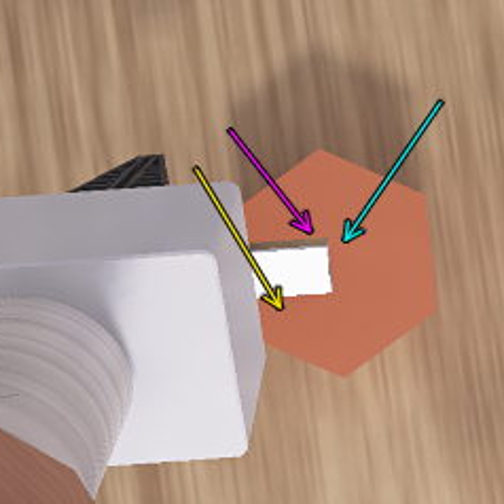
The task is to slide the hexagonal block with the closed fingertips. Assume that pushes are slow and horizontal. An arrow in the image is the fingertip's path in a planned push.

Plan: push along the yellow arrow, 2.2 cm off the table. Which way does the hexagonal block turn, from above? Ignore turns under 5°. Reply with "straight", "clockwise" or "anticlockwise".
anticlockwise
